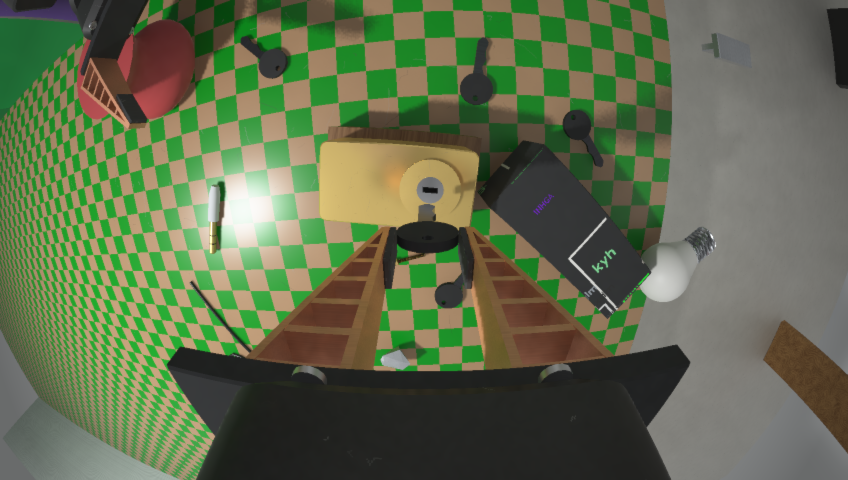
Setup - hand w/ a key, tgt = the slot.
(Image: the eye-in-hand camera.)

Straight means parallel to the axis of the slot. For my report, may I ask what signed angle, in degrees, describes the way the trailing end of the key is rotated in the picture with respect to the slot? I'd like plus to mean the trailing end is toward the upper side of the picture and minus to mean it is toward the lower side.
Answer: -2°
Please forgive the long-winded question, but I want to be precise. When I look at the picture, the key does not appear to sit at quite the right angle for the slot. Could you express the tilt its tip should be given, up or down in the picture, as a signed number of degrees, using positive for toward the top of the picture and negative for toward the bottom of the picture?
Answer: -2°
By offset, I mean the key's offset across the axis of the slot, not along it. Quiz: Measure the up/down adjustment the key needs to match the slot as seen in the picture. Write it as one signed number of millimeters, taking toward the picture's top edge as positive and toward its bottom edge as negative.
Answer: +5 mm
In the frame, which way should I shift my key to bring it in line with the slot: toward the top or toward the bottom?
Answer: top
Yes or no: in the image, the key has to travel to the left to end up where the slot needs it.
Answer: No
